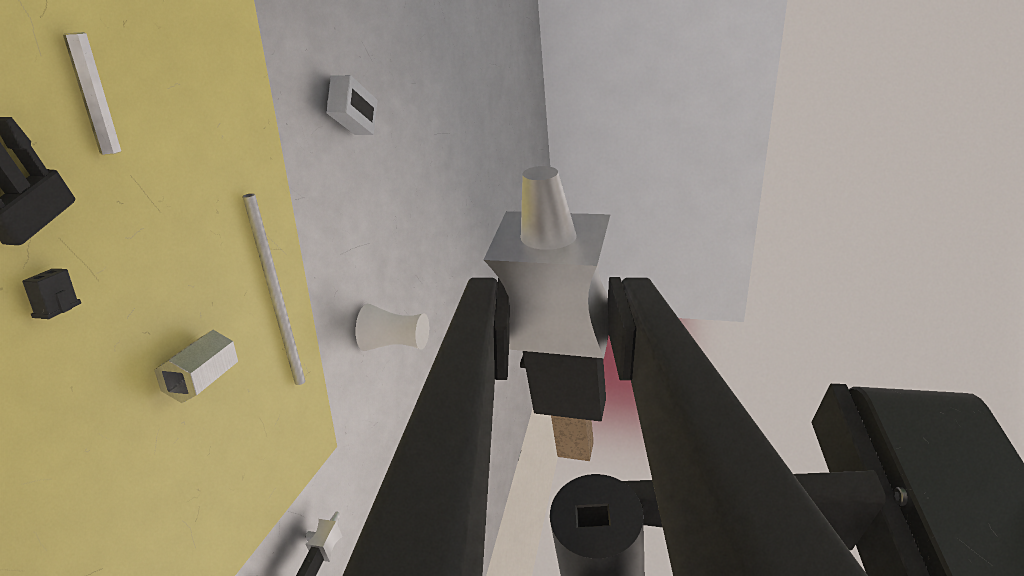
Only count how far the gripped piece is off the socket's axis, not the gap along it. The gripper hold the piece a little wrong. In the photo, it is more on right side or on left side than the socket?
Left side
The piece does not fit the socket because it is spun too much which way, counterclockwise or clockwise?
clockwise
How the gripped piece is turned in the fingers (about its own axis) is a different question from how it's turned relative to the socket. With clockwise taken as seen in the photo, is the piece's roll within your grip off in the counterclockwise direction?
No
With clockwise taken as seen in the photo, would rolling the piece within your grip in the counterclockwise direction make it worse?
No
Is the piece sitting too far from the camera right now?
Yes
